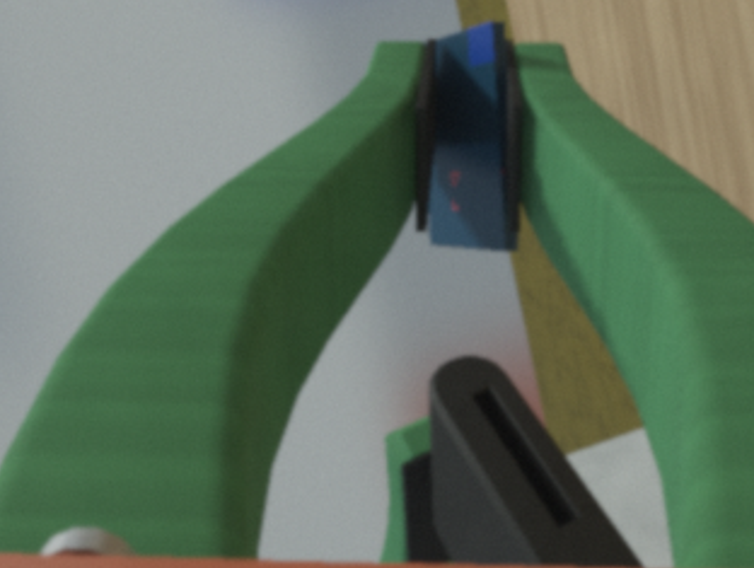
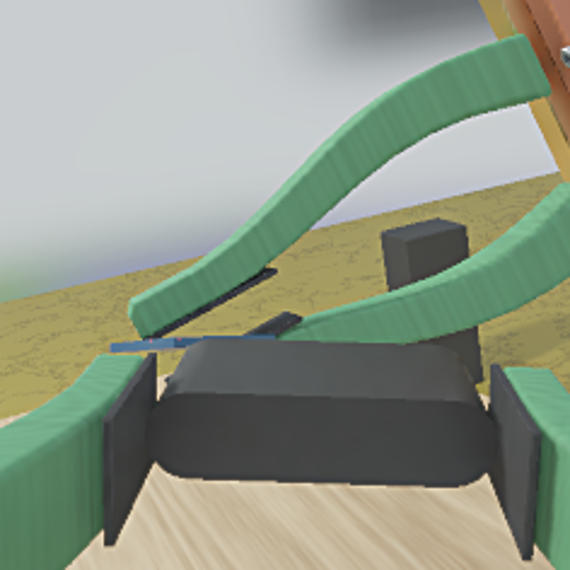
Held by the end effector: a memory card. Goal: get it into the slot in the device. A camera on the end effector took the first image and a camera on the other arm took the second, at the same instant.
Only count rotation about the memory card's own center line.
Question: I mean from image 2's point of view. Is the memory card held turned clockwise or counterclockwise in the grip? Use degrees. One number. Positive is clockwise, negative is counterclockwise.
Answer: 28
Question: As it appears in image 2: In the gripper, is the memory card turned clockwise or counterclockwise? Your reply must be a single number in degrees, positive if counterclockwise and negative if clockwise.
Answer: -28
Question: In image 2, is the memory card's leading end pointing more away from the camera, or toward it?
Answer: Toward
